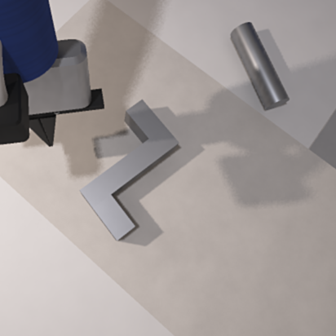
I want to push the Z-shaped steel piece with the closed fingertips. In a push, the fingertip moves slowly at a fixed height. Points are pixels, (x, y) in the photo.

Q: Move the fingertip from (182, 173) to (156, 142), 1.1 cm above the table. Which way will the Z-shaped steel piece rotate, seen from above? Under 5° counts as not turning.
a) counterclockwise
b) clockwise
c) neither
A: a
